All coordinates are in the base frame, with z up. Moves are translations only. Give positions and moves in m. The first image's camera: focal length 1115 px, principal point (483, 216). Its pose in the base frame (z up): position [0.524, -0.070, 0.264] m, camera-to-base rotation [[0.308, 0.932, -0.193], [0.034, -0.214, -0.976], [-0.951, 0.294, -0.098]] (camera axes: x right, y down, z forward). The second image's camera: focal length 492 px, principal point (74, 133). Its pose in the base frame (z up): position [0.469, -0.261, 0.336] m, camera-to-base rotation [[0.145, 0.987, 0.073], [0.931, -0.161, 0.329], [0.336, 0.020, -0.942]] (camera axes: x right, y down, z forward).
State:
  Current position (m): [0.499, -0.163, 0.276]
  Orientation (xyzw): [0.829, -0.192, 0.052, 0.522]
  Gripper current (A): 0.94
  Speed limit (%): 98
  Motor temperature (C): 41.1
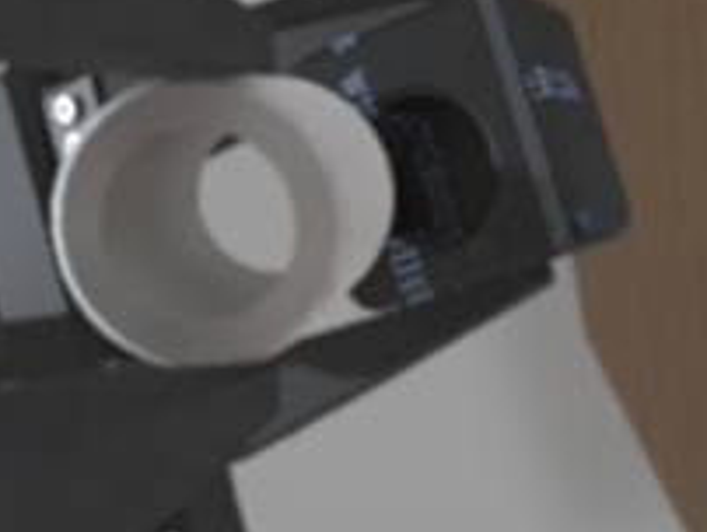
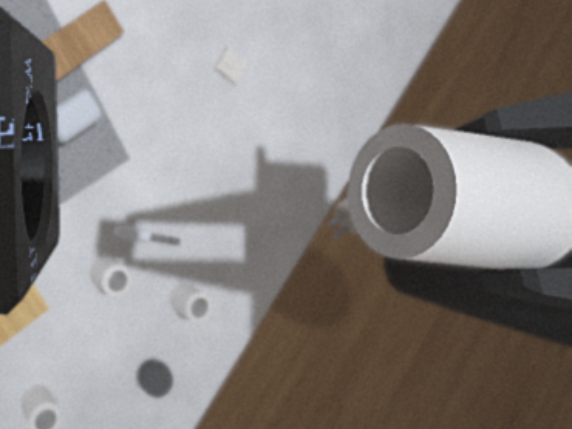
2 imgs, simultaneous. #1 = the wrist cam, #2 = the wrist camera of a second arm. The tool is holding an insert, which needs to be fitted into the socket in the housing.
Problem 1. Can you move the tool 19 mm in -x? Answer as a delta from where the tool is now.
[-0.019, 0.000, 0.000]
